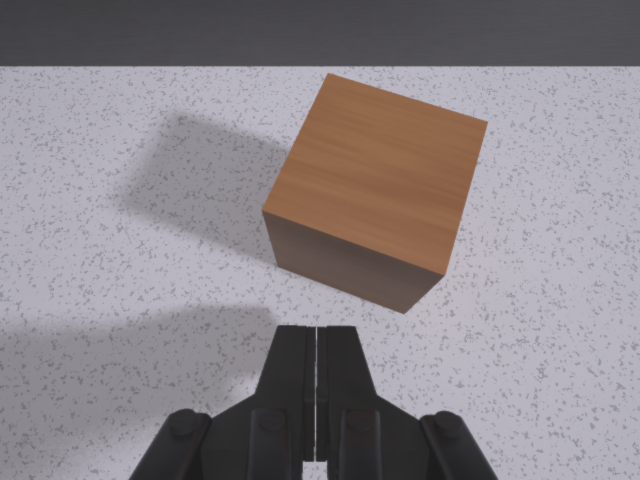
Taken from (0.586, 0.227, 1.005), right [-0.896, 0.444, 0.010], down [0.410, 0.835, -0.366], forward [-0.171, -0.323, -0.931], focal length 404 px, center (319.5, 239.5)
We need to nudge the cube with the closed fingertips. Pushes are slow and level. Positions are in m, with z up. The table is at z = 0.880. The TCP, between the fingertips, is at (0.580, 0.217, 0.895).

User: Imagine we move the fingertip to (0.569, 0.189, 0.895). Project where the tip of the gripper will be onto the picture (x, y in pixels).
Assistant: (309, 245)

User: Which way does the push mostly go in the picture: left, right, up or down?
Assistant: up

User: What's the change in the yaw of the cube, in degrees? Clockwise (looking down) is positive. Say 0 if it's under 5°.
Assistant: 15

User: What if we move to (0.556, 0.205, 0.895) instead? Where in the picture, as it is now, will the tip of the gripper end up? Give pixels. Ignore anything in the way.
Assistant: (376, 276)

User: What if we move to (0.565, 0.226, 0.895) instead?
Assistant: (386, 358)

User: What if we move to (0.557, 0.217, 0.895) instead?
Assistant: (393, 311)

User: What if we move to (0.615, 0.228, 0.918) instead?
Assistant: (179, 477)

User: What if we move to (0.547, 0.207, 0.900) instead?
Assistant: (409, 260)
